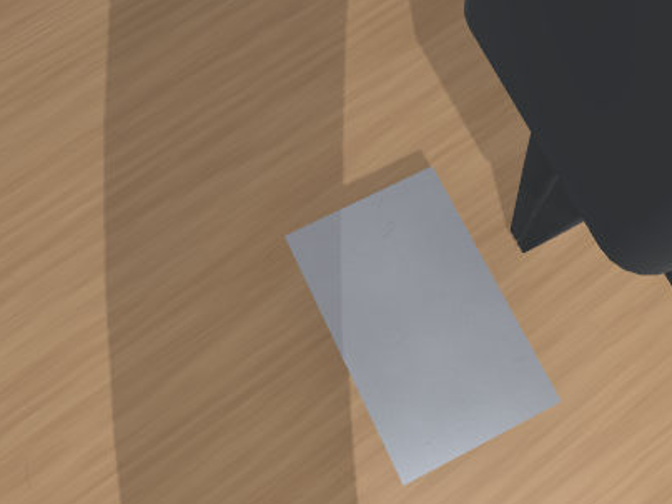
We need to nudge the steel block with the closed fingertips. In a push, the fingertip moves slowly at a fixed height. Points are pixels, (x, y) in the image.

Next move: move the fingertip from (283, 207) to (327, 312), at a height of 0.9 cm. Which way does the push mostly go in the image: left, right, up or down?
down

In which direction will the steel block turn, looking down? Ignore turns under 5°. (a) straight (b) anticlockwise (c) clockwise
b
